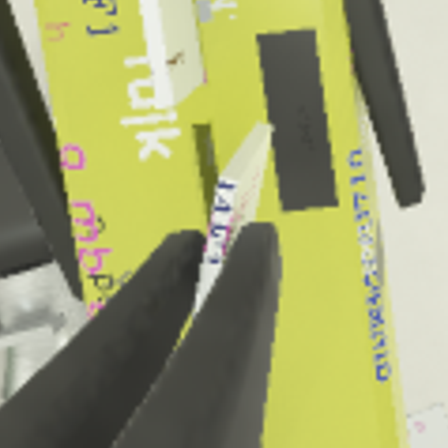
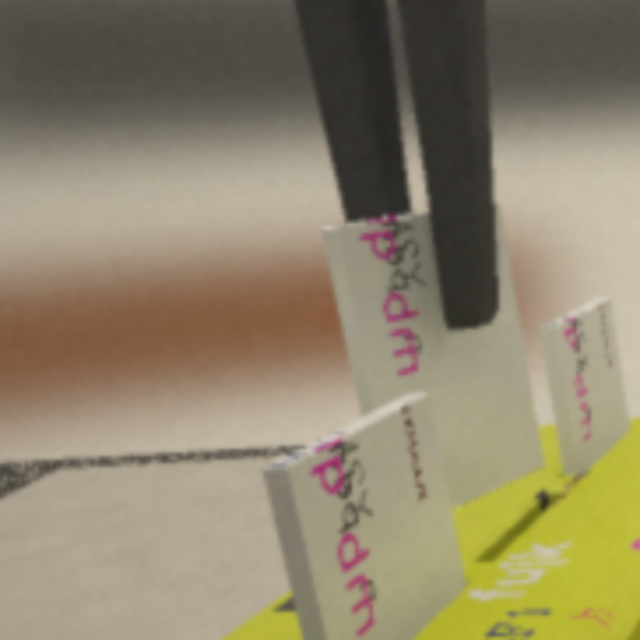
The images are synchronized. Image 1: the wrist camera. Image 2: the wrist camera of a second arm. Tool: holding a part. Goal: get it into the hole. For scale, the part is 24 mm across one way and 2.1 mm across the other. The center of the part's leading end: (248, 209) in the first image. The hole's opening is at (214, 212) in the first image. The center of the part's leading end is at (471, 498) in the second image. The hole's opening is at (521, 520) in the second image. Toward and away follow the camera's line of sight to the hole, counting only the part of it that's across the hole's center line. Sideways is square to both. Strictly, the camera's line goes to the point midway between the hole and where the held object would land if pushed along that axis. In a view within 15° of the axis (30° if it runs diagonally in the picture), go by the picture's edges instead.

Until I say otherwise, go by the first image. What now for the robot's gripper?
Twist the part 19 degrees counterclockwise, as seen from its tail end. Shift the part 3.8 mm left and 3.6 mm farther from the camera. Then push it straight in.

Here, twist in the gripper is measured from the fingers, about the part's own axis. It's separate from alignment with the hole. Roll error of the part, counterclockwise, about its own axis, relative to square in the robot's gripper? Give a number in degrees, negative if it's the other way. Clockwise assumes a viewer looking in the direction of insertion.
-19
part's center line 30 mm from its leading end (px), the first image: (210, 280)
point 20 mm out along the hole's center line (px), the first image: (186, 254)
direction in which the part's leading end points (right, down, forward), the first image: [-0.02, -0.16, 0.99]
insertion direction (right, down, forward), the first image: [-0.02, -0.16, 0.99]
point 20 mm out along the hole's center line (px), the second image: (490, 348)
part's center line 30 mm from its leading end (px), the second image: (420, 232)
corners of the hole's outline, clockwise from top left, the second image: (467, 561), (547, 488), (566, 487), (489, 559)
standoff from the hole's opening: 3.3 mm
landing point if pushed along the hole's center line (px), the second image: (476, 525)
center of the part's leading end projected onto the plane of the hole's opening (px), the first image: (251, 203)

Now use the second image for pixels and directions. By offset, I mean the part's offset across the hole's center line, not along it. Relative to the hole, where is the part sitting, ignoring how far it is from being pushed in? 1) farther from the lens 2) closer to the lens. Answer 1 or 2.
1
